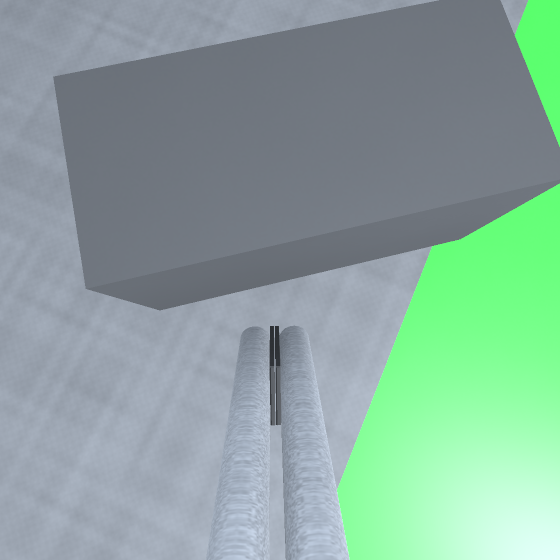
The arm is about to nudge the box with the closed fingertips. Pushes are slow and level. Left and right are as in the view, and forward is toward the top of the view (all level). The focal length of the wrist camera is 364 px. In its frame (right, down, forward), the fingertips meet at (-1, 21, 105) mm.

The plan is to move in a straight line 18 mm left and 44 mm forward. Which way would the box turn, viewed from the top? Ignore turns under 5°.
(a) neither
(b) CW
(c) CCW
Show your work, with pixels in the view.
The push goes from (274, 351) to (216, 206).
In the view, it goes mostly up.
The center of mass is at (300, 175). Projected to the push's height, it's at (298, 191).
The push's line passes left of the center of mass.
Pushing up, left of the center of mass, turns it clockwise.
Answer: b

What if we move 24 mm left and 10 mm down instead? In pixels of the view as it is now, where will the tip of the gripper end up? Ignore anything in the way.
(199, 351)
